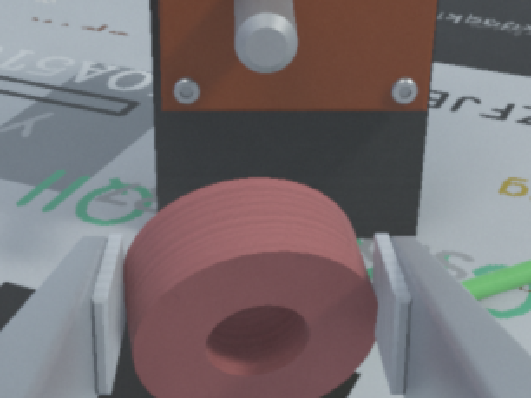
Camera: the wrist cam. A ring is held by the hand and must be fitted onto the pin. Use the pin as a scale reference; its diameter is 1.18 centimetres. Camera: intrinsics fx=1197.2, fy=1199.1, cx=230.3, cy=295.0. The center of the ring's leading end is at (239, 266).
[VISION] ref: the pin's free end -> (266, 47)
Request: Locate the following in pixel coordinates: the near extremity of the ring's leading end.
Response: (239, 177)

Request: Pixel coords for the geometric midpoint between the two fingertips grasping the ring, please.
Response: (248, 276)

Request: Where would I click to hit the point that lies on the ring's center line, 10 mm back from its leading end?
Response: (253, 323)

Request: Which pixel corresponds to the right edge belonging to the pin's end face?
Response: (287, 46)

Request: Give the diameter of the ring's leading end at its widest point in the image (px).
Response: 237 px

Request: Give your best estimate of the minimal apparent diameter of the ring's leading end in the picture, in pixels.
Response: 163 px

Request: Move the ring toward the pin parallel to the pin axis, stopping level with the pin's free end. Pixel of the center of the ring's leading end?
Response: (236, 46)

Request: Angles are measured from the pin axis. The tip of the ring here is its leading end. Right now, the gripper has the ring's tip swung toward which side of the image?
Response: Left

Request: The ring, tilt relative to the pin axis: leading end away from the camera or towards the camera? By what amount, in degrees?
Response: Towards, 15°

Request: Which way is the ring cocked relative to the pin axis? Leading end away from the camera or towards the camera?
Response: Towards

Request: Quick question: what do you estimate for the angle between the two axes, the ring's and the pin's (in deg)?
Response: 17°
